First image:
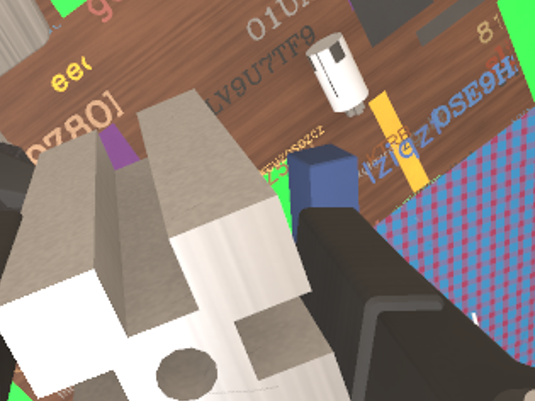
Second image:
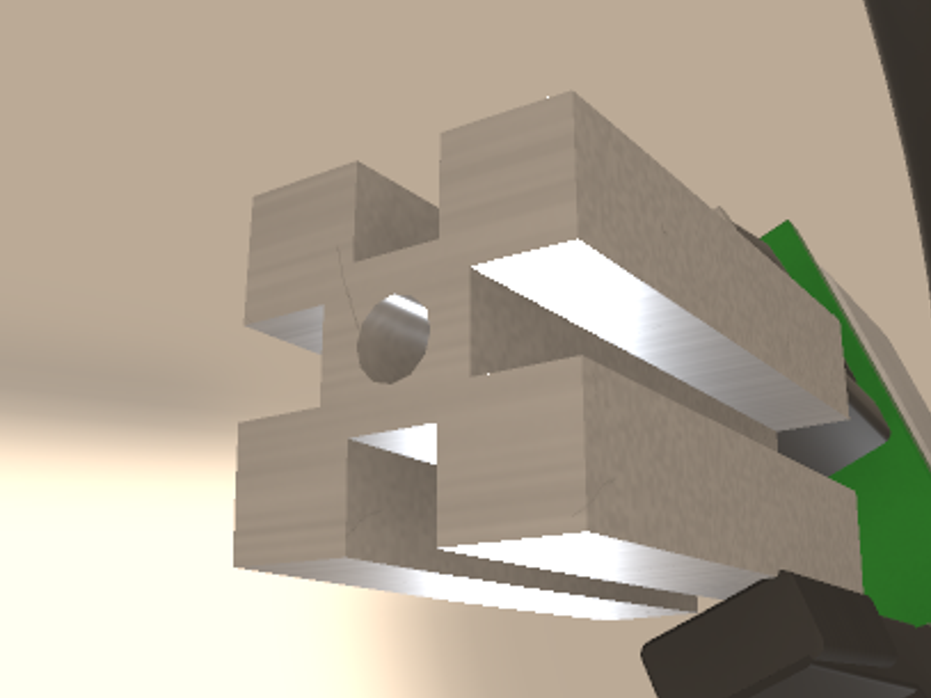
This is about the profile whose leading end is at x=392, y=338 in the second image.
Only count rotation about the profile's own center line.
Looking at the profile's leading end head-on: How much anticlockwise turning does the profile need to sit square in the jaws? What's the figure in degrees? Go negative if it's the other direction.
23

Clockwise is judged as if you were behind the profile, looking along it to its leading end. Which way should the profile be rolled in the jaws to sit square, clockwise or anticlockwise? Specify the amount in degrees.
Clockwise, 23°

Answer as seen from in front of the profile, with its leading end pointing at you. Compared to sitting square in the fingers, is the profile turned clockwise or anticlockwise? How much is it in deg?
Clockwise, 23°

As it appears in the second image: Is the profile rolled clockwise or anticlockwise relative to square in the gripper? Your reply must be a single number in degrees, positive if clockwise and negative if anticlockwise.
23
